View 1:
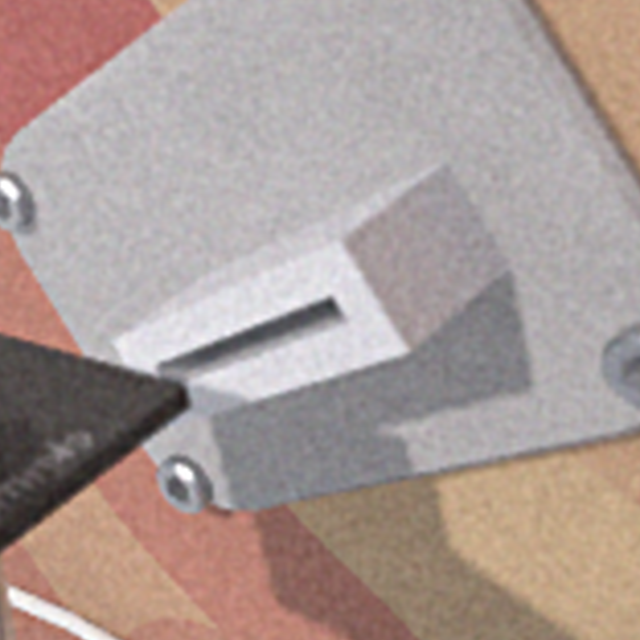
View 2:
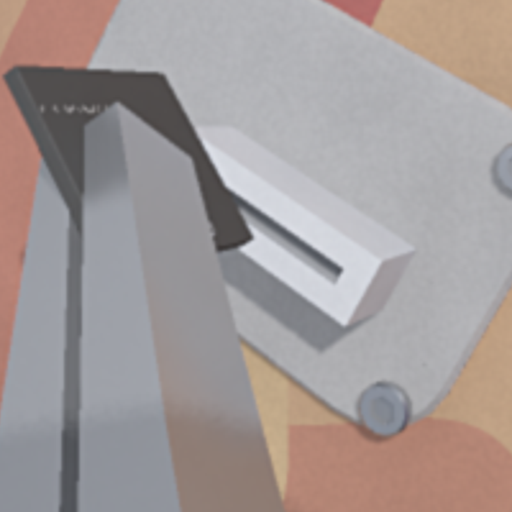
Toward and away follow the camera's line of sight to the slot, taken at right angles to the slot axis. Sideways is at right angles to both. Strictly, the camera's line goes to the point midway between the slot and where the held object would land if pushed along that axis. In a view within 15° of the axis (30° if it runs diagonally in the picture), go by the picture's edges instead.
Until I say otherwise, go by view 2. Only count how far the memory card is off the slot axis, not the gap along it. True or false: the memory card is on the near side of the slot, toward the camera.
False
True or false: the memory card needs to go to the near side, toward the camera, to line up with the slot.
True
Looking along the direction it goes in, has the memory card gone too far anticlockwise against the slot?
No
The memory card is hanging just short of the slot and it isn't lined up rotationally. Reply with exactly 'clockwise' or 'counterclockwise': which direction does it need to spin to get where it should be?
counterclockwise
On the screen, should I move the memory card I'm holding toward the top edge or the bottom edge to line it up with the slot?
bottom
